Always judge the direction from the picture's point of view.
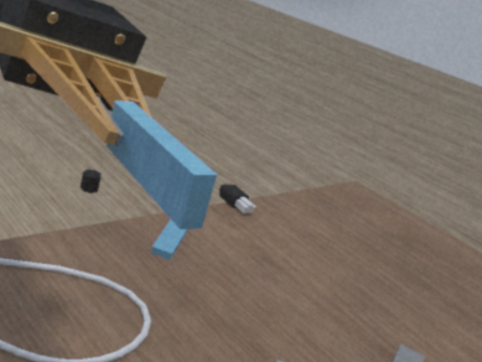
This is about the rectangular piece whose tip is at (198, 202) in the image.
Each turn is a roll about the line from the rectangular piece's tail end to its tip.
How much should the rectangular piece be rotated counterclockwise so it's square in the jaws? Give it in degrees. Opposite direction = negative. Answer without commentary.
-13
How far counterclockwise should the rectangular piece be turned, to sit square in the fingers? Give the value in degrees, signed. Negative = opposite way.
-13
